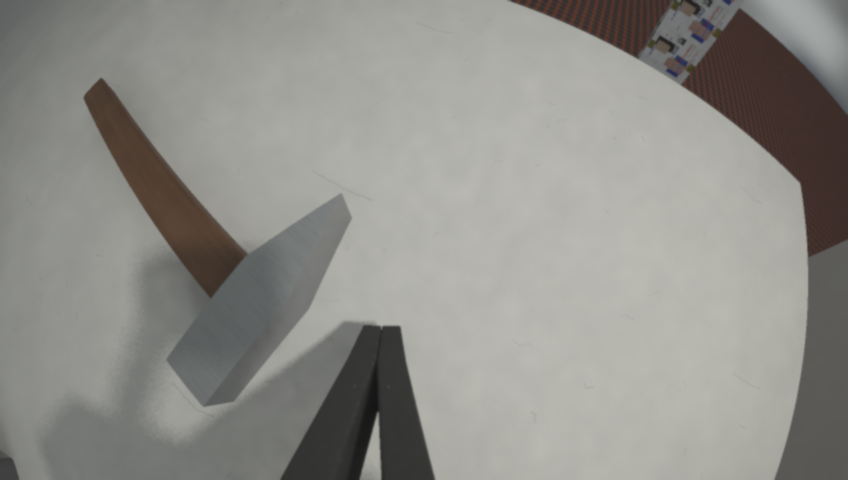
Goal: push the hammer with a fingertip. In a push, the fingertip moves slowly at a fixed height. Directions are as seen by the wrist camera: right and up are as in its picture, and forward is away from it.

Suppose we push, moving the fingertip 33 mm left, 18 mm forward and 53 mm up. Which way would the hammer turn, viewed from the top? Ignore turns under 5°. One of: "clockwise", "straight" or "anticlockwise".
anticlockwise

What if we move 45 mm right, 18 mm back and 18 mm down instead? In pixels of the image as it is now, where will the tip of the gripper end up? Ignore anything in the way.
(535, 422)
